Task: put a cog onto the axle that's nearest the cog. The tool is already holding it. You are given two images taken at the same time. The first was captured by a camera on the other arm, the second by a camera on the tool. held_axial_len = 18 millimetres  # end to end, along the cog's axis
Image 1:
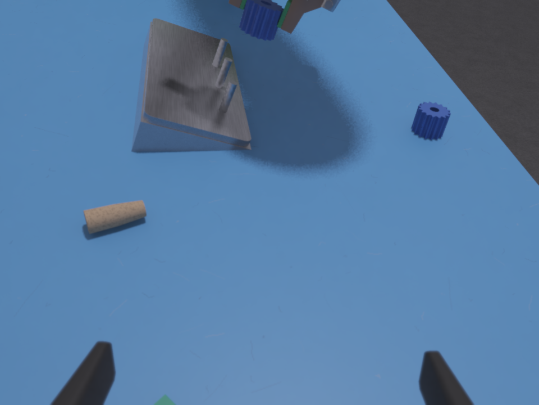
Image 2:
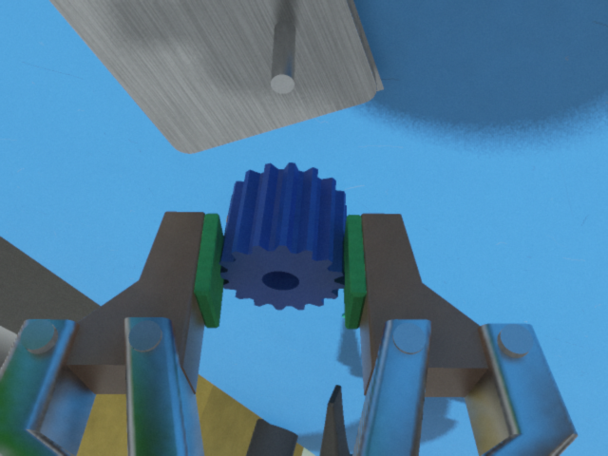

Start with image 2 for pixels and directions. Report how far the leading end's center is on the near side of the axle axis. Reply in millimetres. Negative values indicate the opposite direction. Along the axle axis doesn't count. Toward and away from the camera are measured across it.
0.4
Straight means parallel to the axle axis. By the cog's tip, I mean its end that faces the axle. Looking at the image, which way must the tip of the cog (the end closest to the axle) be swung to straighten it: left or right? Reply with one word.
left
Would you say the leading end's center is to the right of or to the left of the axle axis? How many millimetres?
2.4 mm right
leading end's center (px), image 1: (256, 32)
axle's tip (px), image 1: (233, 82)
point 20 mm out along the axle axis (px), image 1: (244, 54)
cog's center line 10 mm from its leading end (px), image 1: (261, 16)
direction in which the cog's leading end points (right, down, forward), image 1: [-0.32, 0.76, 0.57]
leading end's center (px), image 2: (289, 201)
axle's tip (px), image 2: (282, 84)
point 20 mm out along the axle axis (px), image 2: (279, 145)
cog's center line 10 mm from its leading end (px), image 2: (284, 243)
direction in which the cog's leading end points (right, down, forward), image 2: [0.07, -0.81, 0.58]
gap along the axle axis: 35.8 mm
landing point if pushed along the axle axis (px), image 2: (292, 83)
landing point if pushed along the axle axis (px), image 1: (236, 84)
